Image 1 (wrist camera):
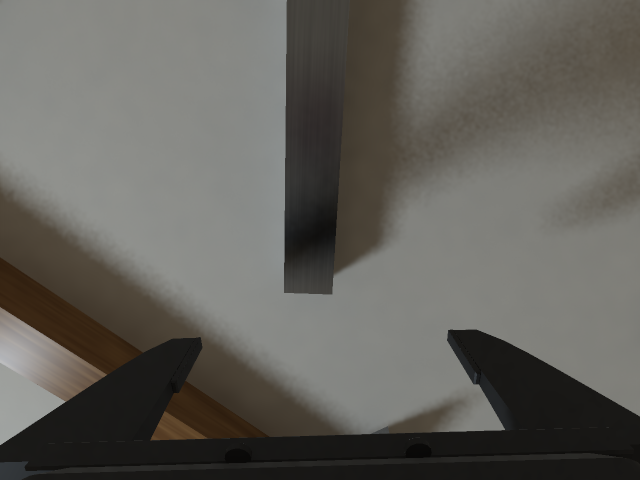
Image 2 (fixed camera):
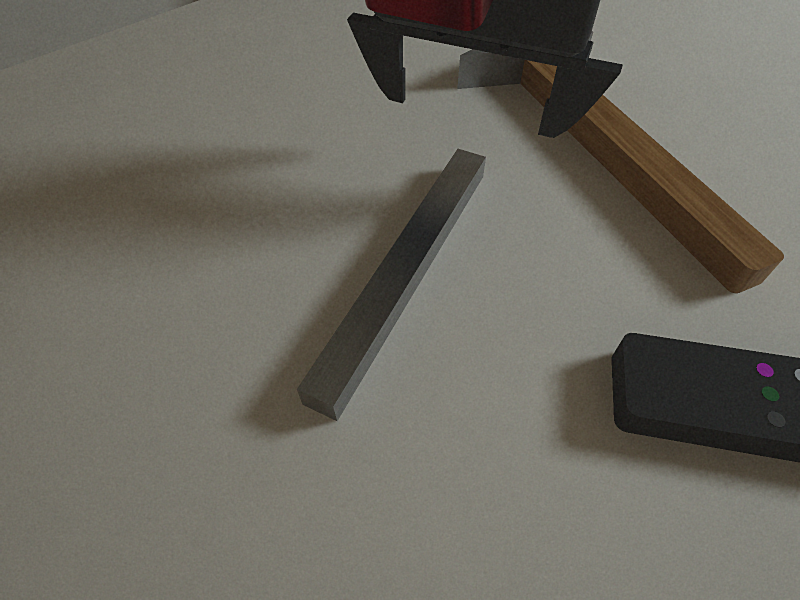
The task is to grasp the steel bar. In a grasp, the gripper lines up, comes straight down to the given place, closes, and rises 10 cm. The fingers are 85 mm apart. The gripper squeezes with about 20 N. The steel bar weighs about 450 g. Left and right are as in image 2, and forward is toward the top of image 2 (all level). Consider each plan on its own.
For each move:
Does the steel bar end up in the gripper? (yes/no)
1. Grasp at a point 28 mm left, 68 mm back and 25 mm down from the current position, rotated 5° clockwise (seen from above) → yes
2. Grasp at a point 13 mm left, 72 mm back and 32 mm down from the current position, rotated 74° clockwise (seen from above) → no
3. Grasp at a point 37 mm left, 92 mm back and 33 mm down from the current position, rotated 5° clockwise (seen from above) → yes
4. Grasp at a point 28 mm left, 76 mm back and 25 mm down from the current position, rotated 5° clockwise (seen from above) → yes
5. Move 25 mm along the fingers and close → no
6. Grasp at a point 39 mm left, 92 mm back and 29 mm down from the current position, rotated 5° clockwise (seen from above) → yes
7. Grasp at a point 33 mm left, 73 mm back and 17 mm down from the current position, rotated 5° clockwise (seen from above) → no
